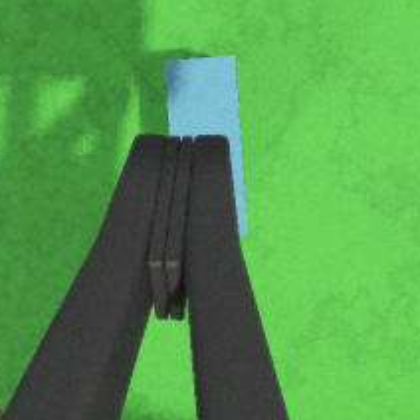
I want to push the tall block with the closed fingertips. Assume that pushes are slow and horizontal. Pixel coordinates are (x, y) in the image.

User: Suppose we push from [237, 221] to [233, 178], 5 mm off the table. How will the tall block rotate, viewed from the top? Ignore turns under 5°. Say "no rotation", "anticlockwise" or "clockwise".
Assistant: no rotation
